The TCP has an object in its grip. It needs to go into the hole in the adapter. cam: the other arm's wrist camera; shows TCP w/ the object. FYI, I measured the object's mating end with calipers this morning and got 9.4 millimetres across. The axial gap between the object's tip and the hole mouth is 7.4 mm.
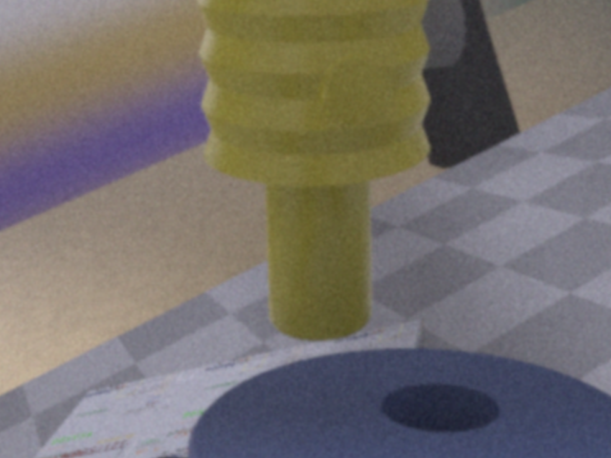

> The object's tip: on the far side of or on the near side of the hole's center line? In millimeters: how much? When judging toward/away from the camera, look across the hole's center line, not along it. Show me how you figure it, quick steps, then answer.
Tip at (320, 316), hole at (440, 406)
Gap along the axis ≈ 7.4 mm
Pushed straight in, it lands at (320, 398)
Its miss has a component of 6.4 px to the far side
Scale that way ≈ 4.5 px/mm
Offset = 6.4 / 4.5 = 1.4 mm
Final answer: far side, 1.4 mm
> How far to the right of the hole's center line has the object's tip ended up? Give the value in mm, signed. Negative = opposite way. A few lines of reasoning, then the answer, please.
Tip at (320, 316), hole at (440, 406)
Gap along the axis ≈ 7.4 mm
Pushed straight in, it lands at (320, 398)
Its miss has a component of 119.9 px left
Scale that way ≈ 11.1 px/mm
Offset = 119.9 / 11.1 = 10.8 mm
Final answer: -10.8
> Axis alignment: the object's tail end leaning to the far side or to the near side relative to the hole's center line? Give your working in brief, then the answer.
If it were straight, the object would be seen about 72° from end-on
It's seen about 63° from end-on
Its tail end leans 72 - 63 = 9° to the near side, so its tip points to the far side
Final answer: near side
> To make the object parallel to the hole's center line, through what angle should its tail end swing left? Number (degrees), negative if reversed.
-1
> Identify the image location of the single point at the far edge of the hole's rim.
(436, 383)
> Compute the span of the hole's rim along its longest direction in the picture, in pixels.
120 px
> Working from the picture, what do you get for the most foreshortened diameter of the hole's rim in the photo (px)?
49 px
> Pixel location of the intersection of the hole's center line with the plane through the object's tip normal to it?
(441, 323)
